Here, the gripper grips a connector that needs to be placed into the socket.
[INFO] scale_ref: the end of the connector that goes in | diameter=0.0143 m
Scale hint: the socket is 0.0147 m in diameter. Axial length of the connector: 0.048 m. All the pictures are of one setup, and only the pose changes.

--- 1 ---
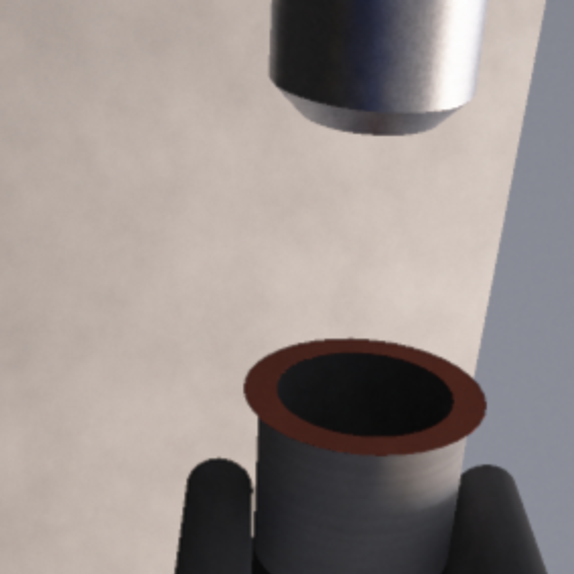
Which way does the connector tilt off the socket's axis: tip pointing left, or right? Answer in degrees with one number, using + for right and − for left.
0
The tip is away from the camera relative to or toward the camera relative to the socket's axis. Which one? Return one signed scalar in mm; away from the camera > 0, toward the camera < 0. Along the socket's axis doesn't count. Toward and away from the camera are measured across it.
-3.0

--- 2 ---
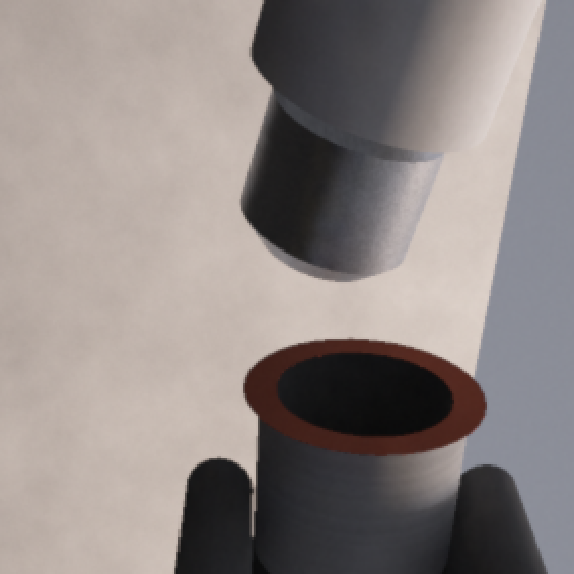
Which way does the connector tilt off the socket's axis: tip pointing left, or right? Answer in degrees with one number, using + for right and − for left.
-14
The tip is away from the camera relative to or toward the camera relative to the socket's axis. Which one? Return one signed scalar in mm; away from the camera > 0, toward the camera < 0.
8.4

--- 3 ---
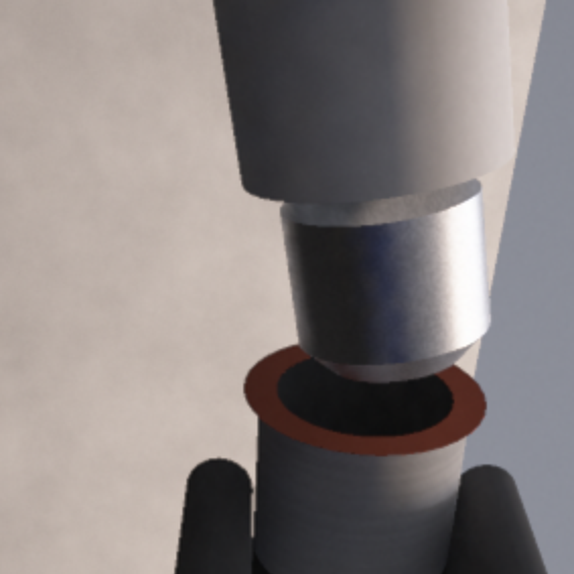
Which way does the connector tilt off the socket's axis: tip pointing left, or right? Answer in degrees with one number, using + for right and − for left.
12
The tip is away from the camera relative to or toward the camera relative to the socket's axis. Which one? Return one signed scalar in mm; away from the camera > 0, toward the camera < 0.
-6.5

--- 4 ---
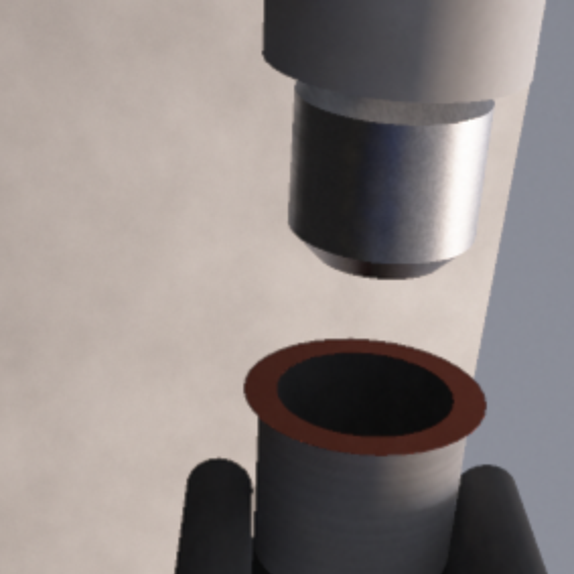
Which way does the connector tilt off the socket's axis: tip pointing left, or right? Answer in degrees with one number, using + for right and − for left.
0
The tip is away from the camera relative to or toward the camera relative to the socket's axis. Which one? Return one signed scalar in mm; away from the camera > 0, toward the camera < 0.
0.0

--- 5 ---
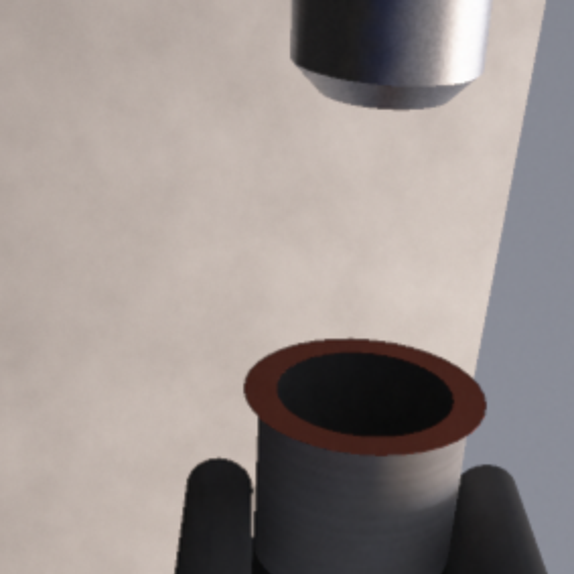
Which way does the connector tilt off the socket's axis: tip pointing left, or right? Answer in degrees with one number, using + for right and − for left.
1
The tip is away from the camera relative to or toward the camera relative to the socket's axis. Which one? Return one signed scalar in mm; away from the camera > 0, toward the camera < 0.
4.2

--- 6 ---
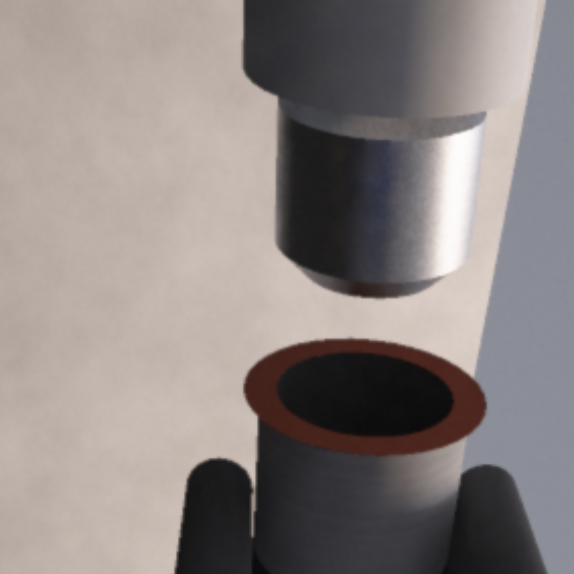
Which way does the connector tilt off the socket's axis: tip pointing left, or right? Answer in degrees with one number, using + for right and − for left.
1
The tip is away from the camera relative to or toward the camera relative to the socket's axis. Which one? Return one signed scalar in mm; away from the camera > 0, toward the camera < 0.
-4.2

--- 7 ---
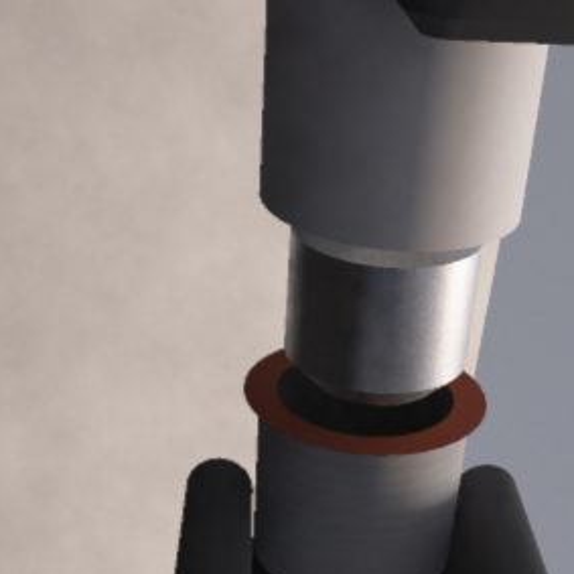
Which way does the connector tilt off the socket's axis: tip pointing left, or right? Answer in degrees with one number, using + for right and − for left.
0
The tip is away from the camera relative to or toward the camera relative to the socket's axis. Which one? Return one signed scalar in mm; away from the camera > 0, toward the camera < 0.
-2.8

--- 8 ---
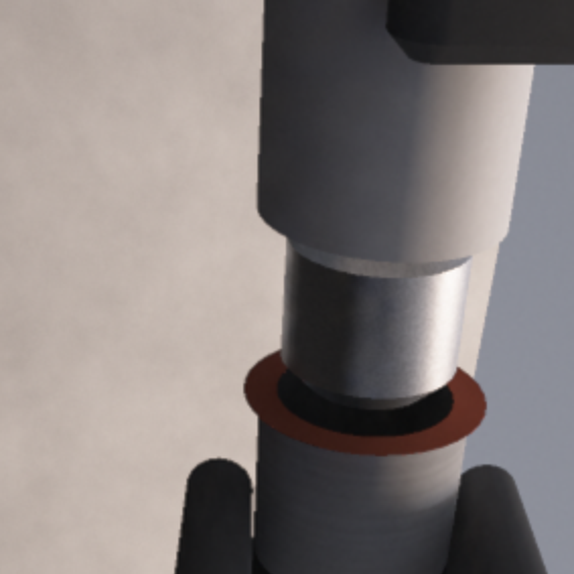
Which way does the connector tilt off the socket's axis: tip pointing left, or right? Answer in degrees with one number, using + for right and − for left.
0
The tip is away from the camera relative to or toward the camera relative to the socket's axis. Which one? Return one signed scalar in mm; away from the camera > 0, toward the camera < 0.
0.0
